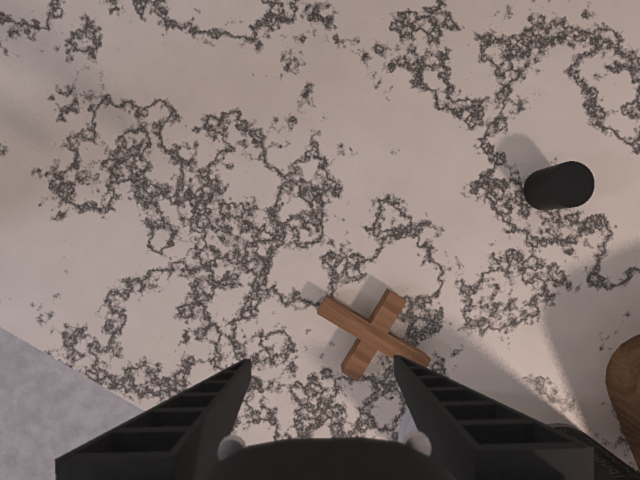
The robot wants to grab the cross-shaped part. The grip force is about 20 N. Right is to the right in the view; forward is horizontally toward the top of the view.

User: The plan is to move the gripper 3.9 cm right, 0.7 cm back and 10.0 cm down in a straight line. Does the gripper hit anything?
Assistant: No.
